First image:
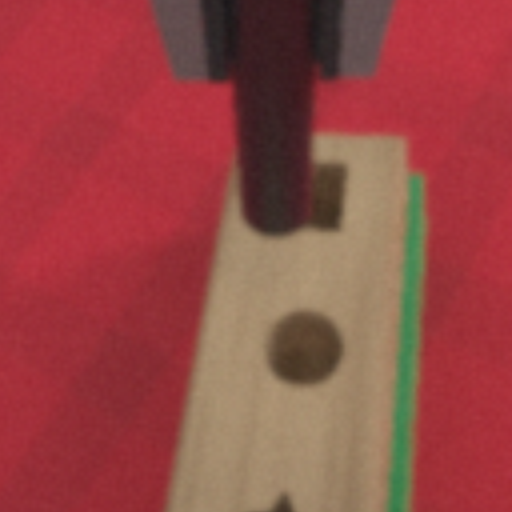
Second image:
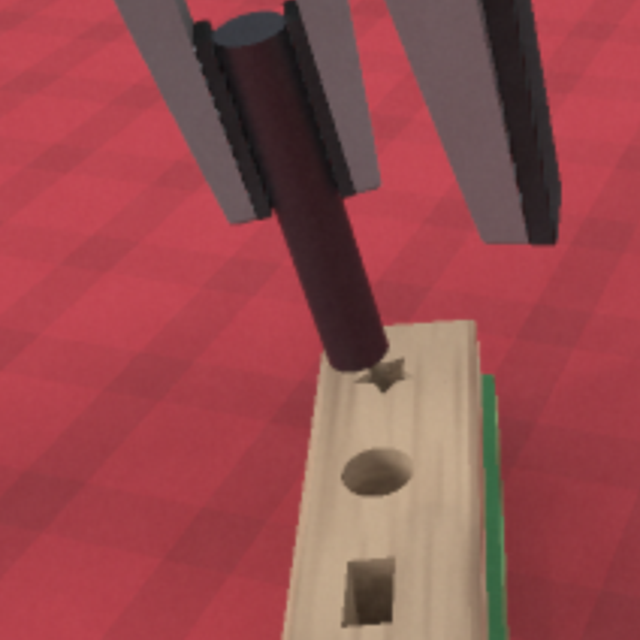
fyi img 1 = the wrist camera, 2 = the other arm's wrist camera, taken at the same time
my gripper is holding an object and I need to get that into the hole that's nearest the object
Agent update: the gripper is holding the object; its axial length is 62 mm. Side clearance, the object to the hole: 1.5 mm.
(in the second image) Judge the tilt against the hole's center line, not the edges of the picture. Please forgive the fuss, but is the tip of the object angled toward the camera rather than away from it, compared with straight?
No
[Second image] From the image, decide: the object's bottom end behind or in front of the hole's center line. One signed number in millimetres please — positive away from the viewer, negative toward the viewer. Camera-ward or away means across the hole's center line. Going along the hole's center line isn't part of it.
-7
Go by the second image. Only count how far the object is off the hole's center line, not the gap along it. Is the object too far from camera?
No
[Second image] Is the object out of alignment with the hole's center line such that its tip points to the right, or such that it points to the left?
right
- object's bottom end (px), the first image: [275, 207]
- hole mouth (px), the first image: [303, 347]
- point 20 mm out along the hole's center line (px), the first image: [288, 296]
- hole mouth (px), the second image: [378, 471]
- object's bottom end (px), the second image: [358, 351]
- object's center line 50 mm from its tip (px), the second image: [274, 102]
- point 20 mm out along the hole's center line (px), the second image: [365, 390]
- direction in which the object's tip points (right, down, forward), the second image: [0.13, 0.79, 0.60]
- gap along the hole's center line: 34 mm
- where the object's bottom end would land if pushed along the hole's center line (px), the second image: [381, 498]
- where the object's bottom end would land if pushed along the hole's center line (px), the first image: [302, 306]
